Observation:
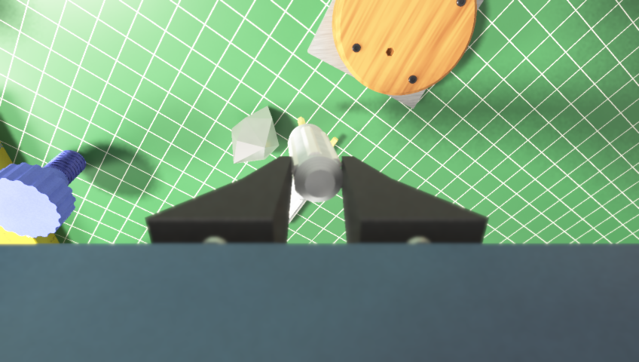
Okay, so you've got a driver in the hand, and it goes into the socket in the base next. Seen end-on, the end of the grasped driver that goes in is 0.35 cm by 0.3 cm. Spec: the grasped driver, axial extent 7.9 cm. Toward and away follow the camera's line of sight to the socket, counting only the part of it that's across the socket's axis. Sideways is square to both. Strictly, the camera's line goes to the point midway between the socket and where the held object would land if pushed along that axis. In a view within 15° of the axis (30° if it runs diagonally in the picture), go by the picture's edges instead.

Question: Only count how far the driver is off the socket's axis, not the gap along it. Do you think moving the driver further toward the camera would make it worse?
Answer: No

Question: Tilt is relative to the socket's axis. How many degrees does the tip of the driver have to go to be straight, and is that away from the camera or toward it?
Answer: 3°, toward the camera

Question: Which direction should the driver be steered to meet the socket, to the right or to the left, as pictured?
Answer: It should be steered to the right.

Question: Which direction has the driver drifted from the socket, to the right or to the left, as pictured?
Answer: It has drifted to the left.

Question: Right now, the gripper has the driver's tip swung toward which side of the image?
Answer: Left

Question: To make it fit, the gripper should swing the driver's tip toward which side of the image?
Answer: Right
